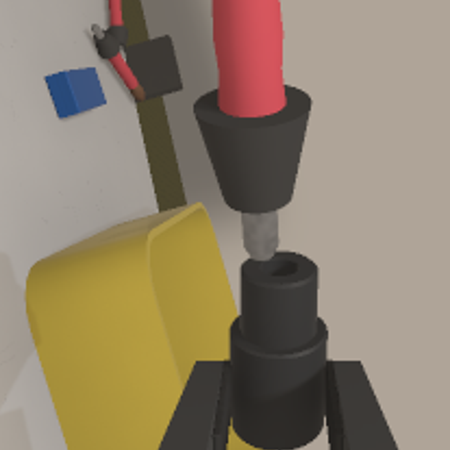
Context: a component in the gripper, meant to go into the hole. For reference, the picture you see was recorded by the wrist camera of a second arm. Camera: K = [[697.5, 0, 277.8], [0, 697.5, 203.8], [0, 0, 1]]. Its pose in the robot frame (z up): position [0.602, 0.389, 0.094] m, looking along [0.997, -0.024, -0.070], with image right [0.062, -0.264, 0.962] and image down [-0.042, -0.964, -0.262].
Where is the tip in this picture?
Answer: [261, 254]

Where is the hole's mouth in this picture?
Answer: [279, 266]

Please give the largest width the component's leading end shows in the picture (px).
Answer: 22

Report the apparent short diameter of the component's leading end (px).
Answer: 13

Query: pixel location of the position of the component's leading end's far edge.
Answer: [262, 248]

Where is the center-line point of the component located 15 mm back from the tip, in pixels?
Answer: [254, 139]

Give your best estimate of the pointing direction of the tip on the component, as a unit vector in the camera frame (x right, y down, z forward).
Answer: [0.04, 0.86, 0.51]

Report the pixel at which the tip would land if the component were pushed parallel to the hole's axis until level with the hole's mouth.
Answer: [261, 283]

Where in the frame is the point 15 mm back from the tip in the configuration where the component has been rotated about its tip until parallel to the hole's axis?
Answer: [261, 131]

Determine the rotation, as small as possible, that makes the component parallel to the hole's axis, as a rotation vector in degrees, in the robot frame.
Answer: [2, 3, -8]

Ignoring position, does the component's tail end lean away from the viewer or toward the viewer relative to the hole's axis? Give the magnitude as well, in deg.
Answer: 8.4 degrees toward

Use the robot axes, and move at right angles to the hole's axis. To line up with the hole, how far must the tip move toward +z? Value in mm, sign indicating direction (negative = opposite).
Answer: 2

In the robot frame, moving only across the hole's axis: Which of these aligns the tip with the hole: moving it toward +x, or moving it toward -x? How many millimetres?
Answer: 4 mm +x

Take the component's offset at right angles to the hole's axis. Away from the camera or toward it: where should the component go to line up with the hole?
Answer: Away from it

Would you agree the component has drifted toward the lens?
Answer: Yes

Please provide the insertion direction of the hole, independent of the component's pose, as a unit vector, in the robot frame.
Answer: [0.34, -0.90, -0.28]

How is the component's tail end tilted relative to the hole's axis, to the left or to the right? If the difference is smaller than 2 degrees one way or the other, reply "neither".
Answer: left

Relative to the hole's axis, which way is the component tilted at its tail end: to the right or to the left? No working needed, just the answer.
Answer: left

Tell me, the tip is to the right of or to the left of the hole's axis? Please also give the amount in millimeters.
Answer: 2 mm left

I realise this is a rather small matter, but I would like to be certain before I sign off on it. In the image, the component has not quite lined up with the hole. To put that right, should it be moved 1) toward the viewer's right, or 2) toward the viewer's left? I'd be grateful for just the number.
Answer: 1
